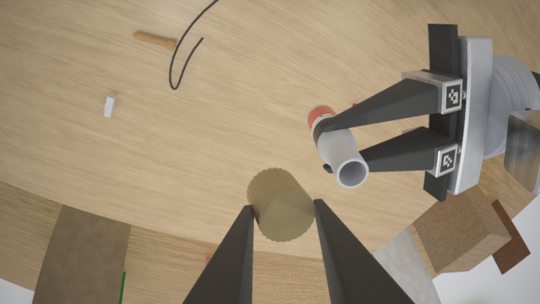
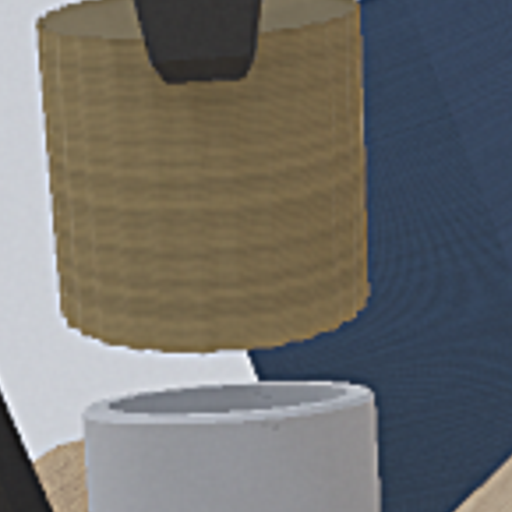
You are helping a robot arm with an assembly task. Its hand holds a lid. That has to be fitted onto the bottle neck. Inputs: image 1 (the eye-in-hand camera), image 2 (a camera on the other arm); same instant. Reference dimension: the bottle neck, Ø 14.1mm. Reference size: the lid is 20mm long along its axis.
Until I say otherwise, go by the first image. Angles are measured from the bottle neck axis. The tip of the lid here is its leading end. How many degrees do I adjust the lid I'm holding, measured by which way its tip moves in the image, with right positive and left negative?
16°
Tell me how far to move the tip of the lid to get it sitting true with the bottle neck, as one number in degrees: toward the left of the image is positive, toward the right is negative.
-16°
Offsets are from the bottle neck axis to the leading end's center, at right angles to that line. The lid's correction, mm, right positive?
33 mm
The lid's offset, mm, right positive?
-33 mm
